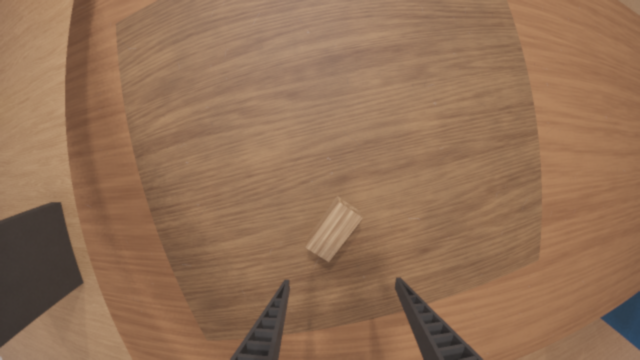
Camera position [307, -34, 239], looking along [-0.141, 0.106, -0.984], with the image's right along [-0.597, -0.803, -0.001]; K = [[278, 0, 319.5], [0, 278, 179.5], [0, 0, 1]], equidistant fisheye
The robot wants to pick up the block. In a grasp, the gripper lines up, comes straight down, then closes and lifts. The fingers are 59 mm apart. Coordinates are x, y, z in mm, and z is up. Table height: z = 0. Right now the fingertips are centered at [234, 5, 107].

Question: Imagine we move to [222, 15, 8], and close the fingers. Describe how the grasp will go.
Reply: It's held firmly, and lifts cleanly.

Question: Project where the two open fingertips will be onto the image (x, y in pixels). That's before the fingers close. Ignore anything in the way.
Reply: [300, 242] and [366, 241]

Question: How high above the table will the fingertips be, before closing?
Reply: 8 mm

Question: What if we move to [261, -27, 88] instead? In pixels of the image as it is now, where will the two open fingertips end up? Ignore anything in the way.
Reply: [306, 204] and [408, 203]

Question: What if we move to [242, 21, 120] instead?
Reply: [252, 300] and [366, 302]

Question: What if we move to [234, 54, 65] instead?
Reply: [244, 286] and [323, 289]

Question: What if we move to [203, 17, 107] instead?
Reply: [305, 328] and [401, 324]

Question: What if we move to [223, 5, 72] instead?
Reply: [305, 269] and [391, 267]

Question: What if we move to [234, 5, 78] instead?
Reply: [294, 261] and [384, 260]

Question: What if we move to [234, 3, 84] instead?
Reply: [295, 264] and [389, 263]

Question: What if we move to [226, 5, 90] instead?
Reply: [300, 279] and [394, 277]
